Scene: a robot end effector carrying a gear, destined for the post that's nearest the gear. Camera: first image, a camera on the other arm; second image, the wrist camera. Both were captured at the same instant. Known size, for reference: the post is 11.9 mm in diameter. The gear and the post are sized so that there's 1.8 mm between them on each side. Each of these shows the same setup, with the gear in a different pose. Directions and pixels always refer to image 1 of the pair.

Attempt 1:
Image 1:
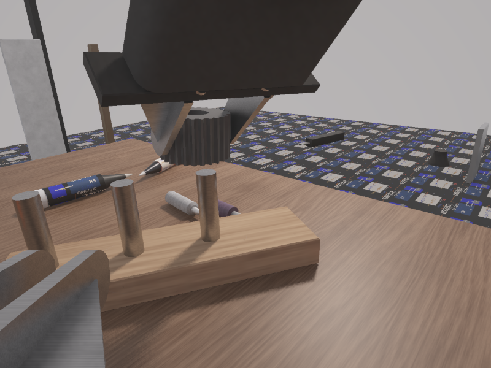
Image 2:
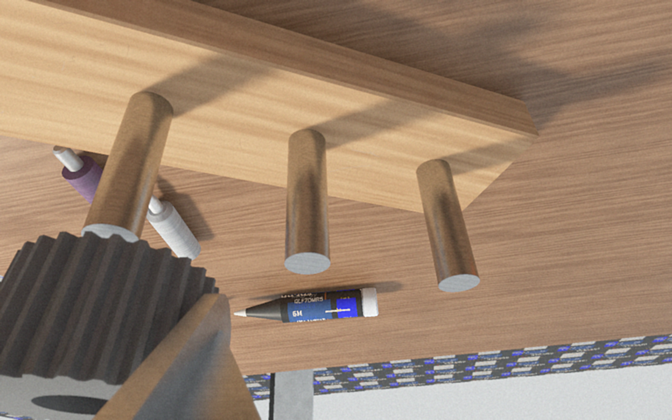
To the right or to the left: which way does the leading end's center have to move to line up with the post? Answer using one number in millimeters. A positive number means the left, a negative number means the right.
-5.0
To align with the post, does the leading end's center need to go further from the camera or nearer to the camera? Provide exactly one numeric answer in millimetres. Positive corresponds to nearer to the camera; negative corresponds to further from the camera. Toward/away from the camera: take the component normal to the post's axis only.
-4.3
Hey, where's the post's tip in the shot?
(205, 172)
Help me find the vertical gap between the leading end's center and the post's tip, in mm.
11.8

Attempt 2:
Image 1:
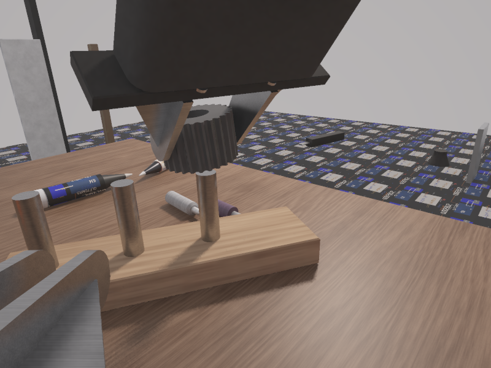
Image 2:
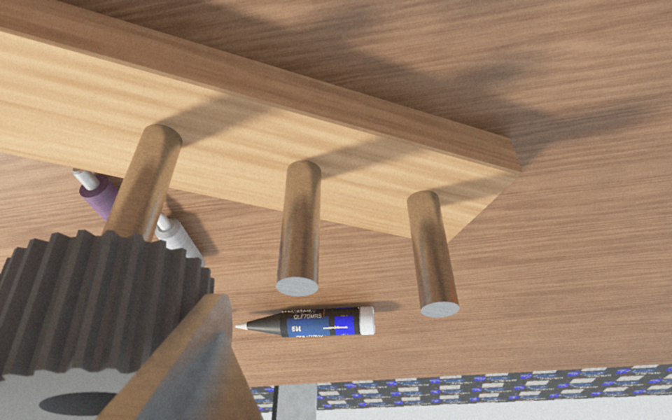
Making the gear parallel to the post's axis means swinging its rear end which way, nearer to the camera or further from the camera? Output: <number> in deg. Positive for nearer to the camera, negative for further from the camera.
-4
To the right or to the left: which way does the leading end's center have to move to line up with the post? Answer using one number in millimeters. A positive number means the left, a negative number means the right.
-1.6
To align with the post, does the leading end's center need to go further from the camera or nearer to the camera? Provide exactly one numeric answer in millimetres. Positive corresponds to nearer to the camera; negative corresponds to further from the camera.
-15.9
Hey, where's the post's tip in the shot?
(205, 172)
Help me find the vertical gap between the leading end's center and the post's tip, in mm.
13.4

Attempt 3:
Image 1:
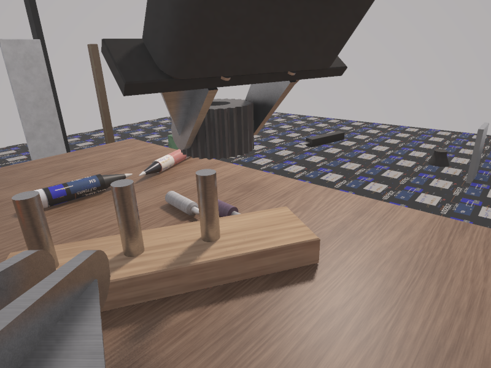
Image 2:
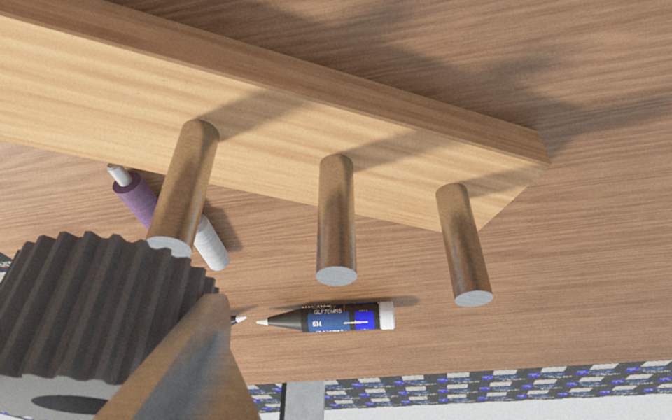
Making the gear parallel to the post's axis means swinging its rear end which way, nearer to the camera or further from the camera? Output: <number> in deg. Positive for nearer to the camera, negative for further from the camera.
0
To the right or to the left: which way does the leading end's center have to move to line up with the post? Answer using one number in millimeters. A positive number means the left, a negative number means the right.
7.5
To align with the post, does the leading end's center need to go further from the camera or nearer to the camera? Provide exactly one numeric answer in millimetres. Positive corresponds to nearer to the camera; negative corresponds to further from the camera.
-12.3
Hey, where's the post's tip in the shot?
(205, 172)
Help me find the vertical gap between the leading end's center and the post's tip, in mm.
17.0

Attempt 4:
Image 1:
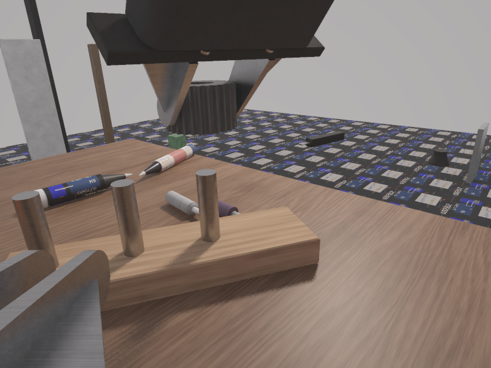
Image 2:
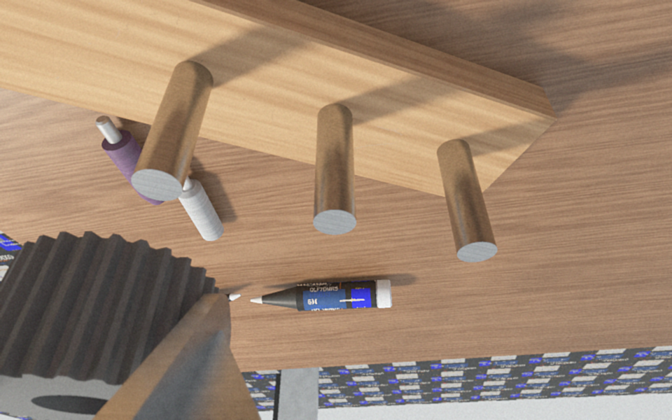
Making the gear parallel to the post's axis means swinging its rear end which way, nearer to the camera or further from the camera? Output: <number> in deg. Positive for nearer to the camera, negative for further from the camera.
0
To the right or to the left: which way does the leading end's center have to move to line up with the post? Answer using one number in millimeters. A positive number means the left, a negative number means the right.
0.0
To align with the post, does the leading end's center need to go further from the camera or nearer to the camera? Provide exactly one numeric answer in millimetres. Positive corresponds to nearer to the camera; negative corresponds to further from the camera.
0.0
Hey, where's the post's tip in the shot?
(205, 172)
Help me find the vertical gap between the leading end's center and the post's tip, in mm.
26.2

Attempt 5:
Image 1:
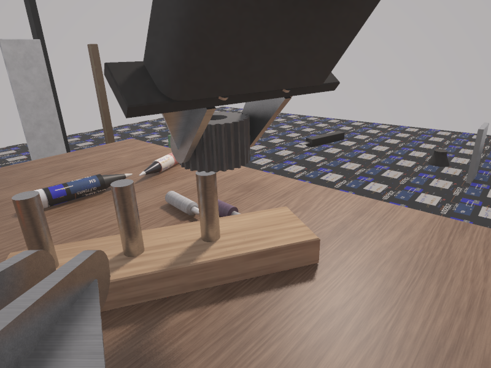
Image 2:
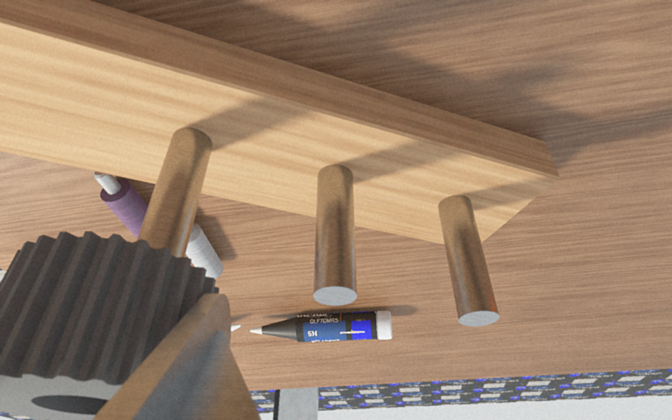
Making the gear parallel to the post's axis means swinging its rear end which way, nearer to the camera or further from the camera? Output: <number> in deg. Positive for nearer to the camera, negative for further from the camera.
0
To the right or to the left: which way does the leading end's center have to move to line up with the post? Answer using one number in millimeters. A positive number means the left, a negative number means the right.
5.7
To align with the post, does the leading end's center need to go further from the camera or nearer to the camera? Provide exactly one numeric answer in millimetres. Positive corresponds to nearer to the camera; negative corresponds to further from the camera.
-9.4
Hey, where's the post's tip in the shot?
(205, 172)
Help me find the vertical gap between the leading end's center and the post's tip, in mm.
9.5

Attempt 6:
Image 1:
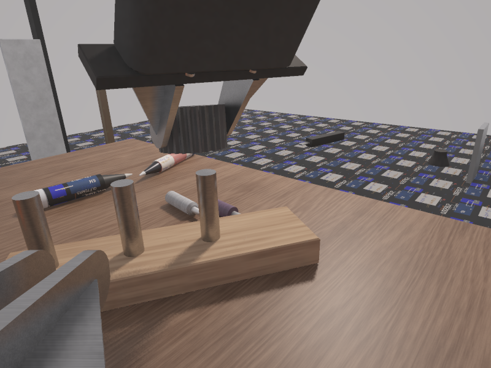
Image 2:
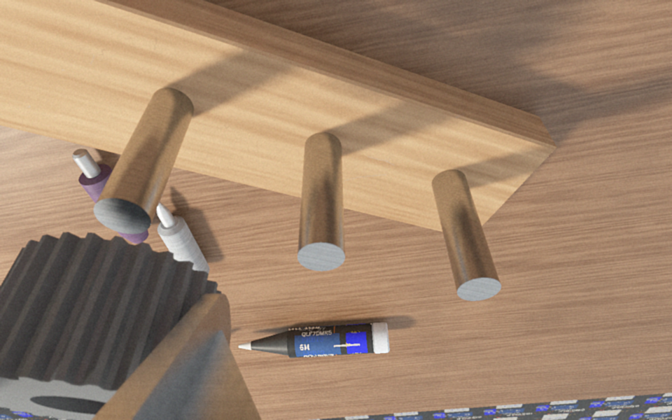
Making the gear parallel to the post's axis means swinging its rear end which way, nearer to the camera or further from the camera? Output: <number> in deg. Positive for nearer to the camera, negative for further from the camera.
7
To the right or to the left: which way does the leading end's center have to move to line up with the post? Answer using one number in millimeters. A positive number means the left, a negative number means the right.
-5.7
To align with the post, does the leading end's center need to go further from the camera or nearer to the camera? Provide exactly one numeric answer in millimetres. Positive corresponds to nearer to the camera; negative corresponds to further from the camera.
2.4
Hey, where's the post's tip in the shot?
(205, 172)
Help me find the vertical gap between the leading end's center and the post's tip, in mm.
14.0
